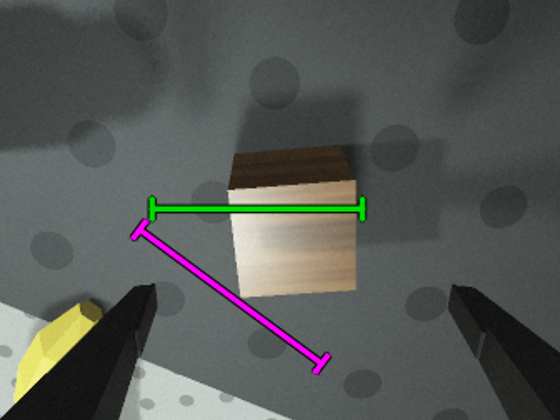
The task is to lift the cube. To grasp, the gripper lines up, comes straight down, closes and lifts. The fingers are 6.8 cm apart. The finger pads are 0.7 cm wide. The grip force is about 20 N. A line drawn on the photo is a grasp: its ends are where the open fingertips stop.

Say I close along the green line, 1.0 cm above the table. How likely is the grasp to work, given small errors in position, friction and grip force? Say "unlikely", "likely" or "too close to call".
likely
